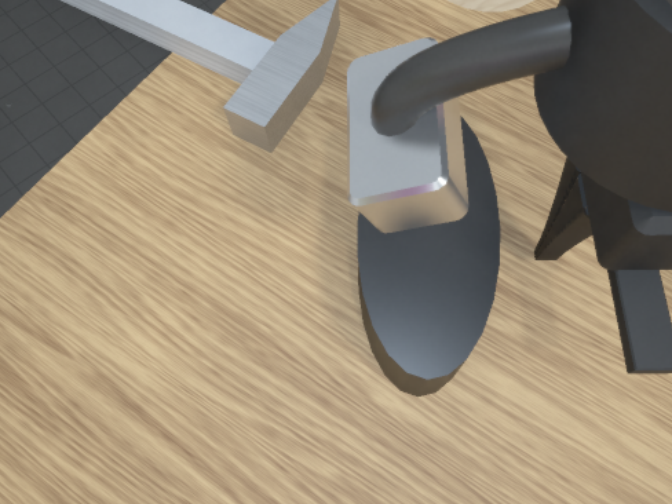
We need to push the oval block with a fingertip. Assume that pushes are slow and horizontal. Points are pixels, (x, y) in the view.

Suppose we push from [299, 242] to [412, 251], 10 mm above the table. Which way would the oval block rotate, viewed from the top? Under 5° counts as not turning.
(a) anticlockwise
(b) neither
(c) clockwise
b
